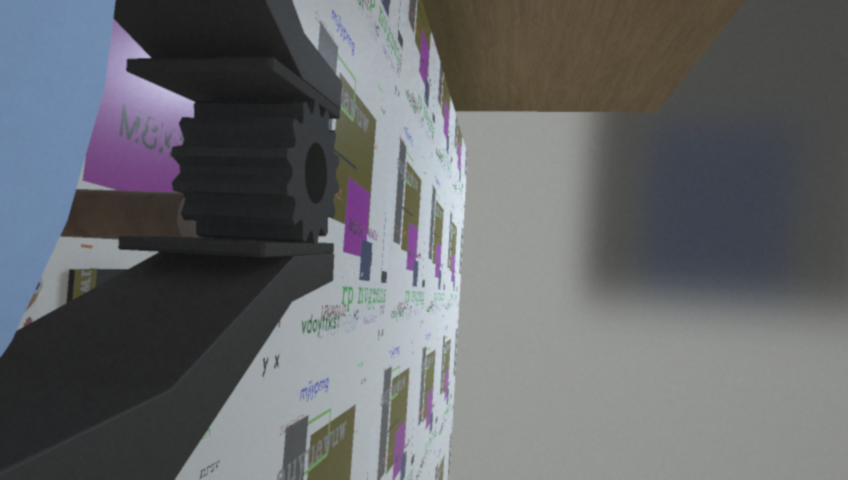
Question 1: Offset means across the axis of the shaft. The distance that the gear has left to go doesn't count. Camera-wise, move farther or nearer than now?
Farther
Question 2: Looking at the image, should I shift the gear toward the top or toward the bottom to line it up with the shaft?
Shift it toward the bottom of the image.
